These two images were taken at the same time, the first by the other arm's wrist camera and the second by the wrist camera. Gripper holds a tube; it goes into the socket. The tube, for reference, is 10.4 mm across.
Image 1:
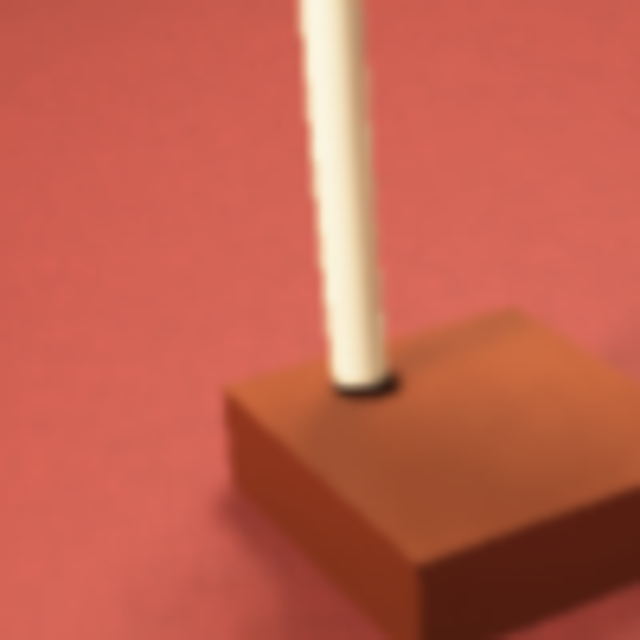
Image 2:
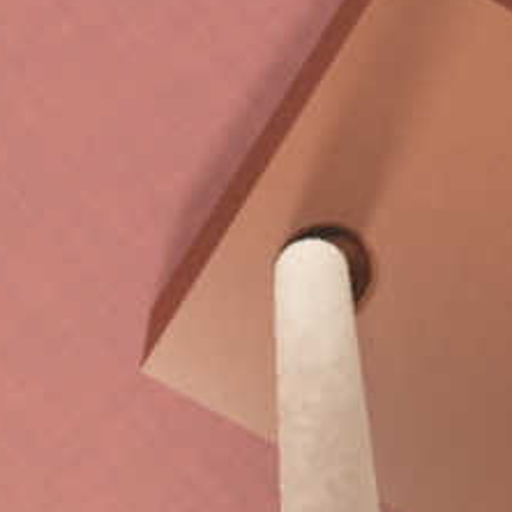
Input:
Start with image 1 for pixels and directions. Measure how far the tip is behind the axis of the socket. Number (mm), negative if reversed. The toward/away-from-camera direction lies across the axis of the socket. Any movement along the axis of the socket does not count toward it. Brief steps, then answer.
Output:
Image 1: tip at x=360, y=371, socket at x=368, y=382
Image 2: tip at x=311, y=273, socket at x=326, y=273
Let g be the gap along the axis, d the offset away from image 1's camera, and s the offset to the right in image 1
s ≈ -1.5 mm
In image 1 it looks 2.3 mm out along the axis: 0.89 g + 0.45 d = 2.3
In image 2 it looks -0.3 mm out along the axis: 0.36 g - 0.86 d - 0.37 s = -0.3
Solving: g = 1.7 mm, d = 1.7 mm
Final answer: 1.7
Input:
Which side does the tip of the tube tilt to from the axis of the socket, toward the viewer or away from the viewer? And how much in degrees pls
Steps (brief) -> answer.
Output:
If it were straight, the tube would be seen about 63° from end-on
It's seen about 59° from end-on
Its rear end leans 63 - 59 = 4° toward the viewer, so its tip points away from the viewer
Final answer: 4 degrees away
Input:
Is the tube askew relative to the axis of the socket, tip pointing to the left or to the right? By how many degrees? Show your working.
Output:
Tip at x=360, y=371
50 mm back along its center line: x=342, y=140
If it were straight, that would be at x=354, y=131
The difference has a component of 12.7 px to the left
At about 5.43 px/mm, that's 12.7 / 5.43 = 2.3 mm
Its rear end leans asin(2.3 / 50) = 3° that way, so its tip points to the right
Final answer: 3 degrees right
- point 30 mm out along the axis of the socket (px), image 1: x=364, y=243
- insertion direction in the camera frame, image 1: [-0.05, 0.83, 0.56]
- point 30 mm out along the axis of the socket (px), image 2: x=336, y=361
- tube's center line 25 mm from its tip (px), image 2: x=318, y=363
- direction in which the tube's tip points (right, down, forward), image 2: [-0.10, -0.20, 0.97]
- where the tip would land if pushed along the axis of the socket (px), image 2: x=310, y=269
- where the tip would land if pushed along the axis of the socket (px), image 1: x=360, y=379
